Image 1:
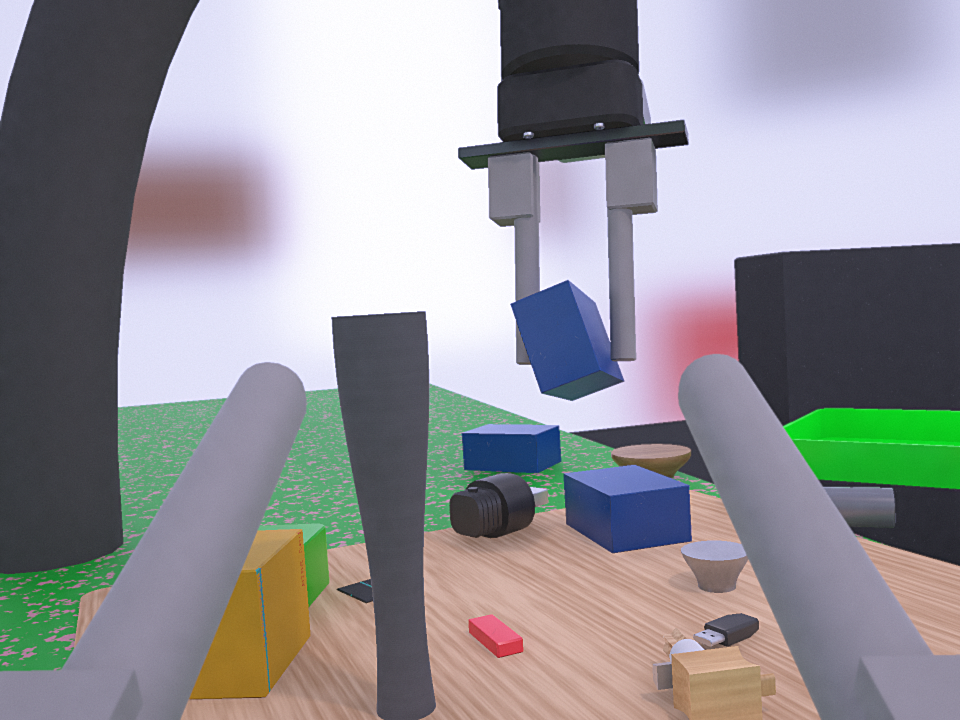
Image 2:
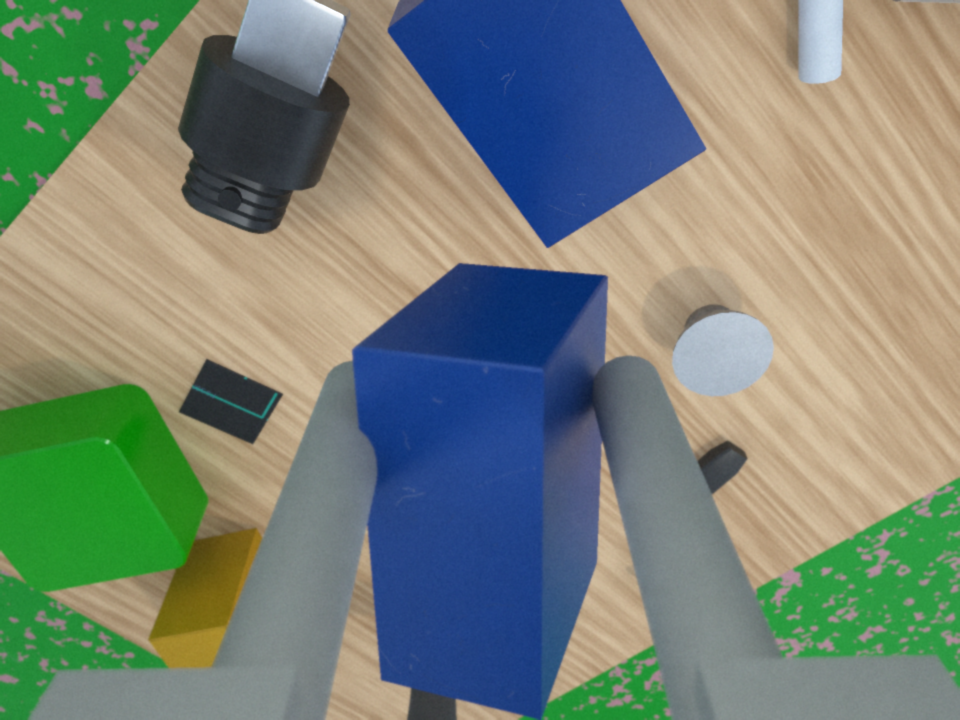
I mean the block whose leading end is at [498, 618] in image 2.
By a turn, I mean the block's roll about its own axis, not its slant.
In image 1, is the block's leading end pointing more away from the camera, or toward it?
Toward
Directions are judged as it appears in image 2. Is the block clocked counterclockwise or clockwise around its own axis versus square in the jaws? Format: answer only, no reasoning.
Clockwise
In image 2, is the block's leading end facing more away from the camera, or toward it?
Away
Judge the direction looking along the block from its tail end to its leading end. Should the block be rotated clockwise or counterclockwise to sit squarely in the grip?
Counterclockwise
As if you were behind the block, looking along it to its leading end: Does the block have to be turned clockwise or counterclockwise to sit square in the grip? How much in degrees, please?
Counterclockwise, 19°
